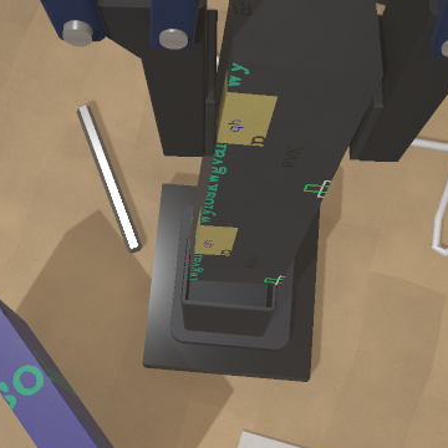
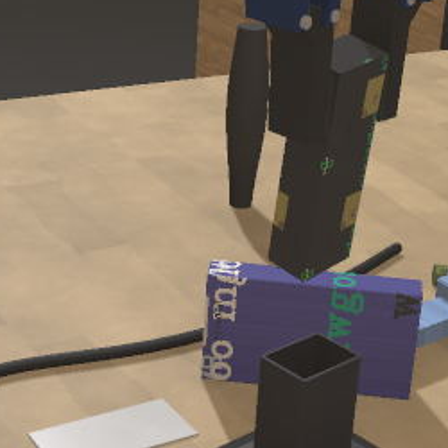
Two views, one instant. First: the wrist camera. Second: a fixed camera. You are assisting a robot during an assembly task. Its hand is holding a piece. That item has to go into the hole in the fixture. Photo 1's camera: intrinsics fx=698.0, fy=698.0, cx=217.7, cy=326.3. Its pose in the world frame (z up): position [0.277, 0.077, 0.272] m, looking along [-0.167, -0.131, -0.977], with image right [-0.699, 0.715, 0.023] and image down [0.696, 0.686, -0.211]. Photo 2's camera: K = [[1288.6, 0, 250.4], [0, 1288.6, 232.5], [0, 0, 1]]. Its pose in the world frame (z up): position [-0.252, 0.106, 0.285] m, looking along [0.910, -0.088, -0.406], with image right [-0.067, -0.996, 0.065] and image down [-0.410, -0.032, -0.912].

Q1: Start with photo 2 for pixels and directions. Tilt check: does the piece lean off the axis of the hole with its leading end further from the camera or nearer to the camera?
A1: further
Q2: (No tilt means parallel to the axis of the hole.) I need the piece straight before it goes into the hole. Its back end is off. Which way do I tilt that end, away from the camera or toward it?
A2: Away from the camera.
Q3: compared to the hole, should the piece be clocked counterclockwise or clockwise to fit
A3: clockwise
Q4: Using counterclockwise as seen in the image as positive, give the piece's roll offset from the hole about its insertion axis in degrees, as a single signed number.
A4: 4
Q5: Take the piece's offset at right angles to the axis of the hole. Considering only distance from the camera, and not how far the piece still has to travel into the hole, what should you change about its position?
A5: Move it closer to the camera
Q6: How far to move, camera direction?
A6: 4 mm toward the camera.
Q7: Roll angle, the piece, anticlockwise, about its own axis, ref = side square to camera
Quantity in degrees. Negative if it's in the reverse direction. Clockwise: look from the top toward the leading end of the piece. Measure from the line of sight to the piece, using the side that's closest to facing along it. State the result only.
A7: -36
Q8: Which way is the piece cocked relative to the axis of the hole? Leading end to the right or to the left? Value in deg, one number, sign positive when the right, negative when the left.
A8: -4
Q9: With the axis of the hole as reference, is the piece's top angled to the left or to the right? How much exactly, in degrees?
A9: 4 degrees right
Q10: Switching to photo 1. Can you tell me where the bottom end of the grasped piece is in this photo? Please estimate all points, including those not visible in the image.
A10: (235, 253)
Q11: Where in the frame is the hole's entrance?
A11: (230, 273)
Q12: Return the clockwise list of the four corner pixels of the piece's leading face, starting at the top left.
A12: (190, 223), (278, 228), (280, 285), (189, 279)
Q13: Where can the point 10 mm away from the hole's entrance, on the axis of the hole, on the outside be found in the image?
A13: (232, 265)
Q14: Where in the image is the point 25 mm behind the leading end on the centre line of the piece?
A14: (248, 212)
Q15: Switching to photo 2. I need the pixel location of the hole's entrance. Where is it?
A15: (311, 355)
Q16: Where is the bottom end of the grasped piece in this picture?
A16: (308, 258)
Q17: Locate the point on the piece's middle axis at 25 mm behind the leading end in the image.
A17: (317, 207)
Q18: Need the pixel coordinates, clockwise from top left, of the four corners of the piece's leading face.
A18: (267, 259), (313, 235), (348, 257), (303, 282)
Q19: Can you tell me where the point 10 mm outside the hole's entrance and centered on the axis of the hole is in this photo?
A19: (313, 334)
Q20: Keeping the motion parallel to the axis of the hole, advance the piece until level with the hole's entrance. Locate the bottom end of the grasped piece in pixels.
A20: (300, 349)
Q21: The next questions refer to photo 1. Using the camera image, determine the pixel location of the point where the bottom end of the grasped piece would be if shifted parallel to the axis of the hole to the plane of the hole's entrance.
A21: (229, 289)
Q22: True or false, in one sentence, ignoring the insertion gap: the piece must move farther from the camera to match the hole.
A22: True, it must move farther from the camera.
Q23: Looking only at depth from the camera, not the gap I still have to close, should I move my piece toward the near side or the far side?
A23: Toward the far side.
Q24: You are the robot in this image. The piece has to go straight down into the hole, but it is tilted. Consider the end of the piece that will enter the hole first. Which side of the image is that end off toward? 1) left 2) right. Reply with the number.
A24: 1
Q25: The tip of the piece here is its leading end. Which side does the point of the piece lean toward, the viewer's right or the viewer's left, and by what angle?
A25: The viewer's left, 4°
